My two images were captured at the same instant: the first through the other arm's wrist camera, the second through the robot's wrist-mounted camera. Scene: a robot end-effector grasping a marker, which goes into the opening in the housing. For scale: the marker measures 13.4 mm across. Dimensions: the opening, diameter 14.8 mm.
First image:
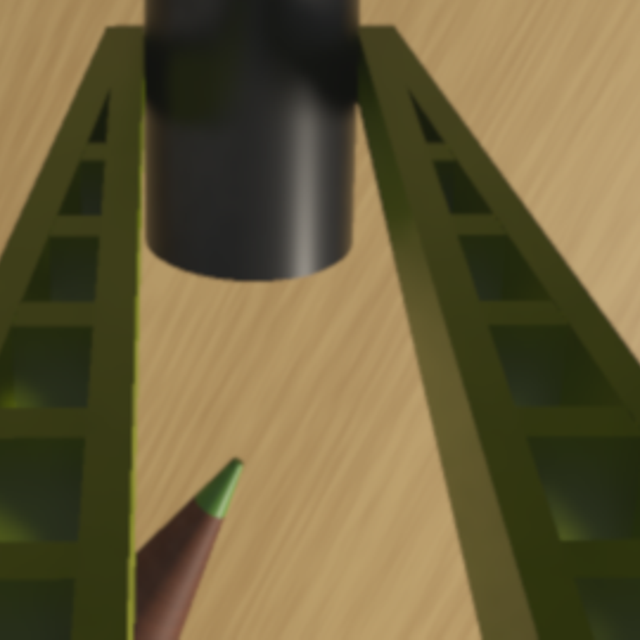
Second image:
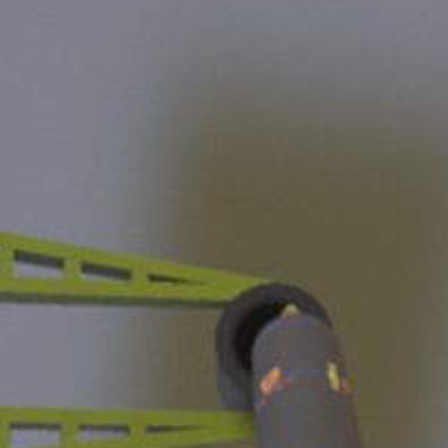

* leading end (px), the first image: [238, 461]
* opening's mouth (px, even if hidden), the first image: [248, 236]
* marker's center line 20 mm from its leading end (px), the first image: [149, 598]
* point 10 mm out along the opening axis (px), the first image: [247, 323]
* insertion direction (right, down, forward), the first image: [0.00, -0.97, -0.25]
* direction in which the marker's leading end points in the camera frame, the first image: [0.49, -0.84, -0.22]
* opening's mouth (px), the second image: [274, 340]
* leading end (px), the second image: [290, 309]
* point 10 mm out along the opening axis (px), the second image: [276, 328]
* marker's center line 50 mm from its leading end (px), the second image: [304, 414]
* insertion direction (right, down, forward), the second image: [-0.01, 0.14, 0.99]
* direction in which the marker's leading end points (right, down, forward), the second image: [-0.01, -0.36, 0.93]
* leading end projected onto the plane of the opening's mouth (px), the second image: [285, 344]
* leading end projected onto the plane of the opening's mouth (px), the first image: [241, 228]
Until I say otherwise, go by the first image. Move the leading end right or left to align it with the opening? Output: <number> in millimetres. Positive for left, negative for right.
-1
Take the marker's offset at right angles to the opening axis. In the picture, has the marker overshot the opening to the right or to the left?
It has overshot to the left.
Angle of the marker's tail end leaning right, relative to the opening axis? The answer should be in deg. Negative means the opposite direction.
-29.5
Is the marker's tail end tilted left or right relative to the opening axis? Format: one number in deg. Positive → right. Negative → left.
-29.5
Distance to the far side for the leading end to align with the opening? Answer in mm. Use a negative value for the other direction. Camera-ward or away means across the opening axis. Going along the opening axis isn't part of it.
-2
